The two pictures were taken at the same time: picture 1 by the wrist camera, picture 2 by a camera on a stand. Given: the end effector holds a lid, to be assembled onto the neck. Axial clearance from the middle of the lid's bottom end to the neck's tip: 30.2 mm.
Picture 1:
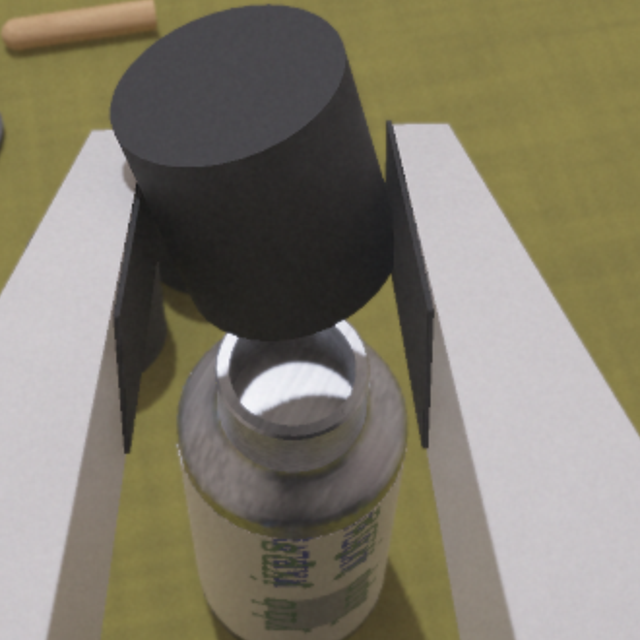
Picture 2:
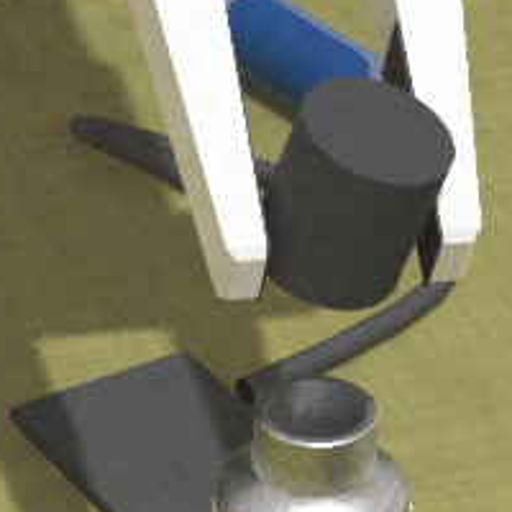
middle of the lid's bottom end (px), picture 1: (292, 256)
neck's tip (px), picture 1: (292, 366)
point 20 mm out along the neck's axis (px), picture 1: (292, 293)
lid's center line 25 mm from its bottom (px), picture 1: (233, 102)
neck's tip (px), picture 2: (316, 408)
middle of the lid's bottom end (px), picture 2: (322, 257)
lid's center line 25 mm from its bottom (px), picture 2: (372, 144)
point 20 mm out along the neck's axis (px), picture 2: (320, 311)
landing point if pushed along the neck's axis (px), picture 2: (315, 406)
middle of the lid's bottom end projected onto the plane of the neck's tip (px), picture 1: (292, 371)

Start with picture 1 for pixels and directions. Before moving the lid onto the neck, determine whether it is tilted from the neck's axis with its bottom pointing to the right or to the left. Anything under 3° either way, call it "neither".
right

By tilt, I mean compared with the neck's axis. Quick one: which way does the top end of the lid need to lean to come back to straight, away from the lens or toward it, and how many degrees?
Toward the lens, 12°

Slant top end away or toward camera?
toward

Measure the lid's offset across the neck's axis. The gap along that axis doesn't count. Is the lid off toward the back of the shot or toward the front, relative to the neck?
Toward the front

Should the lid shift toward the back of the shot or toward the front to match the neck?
Toward the back

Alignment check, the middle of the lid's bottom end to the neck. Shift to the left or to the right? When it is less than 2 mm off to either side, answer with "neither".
neither
